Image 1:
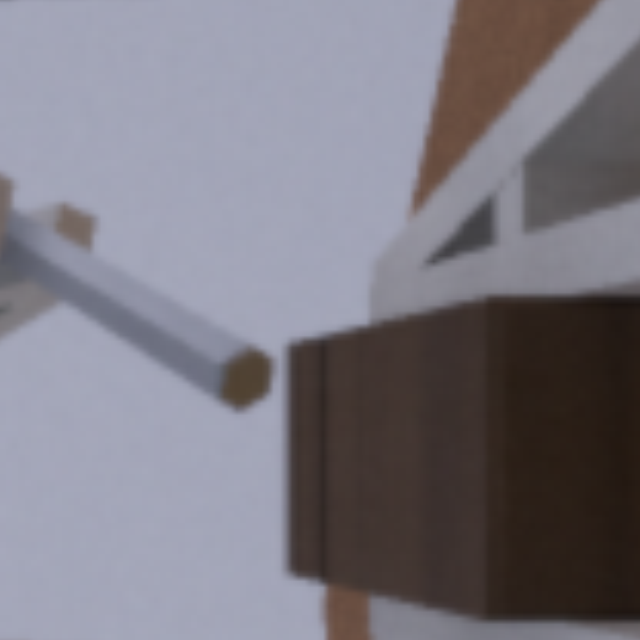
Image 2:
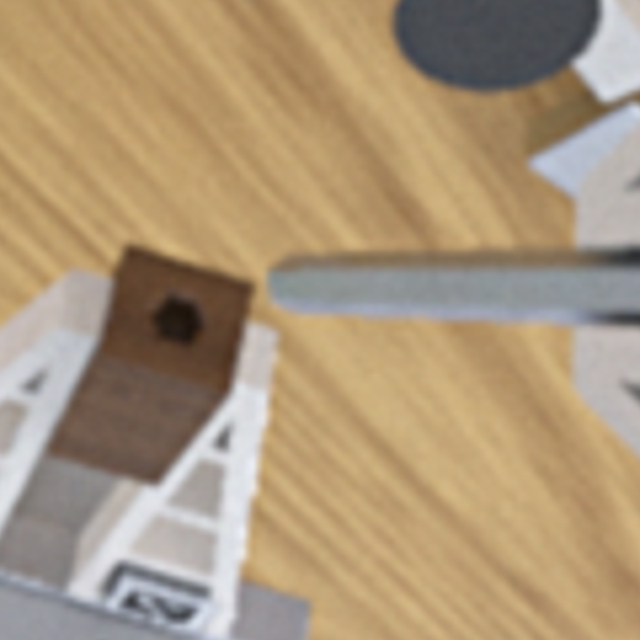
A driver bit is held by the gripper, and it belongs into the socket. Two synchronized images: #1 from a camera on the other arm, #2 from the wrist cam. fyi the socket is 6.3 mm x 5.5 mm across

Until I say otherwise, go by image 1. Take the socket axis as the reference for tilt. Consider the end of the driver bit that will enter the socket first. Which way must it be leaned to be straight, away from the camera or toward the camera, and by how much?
Toward the camera, 18°

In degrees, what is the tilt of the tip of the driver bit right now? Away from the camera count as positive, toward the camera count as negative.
+18°

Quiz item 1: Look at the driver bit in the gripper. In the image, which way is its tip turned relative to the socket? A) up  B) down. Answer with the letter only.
B

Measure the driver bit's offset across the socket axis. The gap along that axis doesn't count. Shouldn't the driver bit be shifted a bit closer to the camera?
No

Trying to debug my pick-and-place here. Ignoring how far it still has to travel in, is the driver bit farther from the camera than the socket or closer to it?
Closer

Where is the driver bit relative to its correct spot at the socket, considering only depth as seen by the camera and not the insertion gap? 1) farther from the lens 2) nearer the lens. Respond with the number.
2

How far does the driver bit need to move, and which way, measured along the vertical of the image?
7 mm toward the bottom
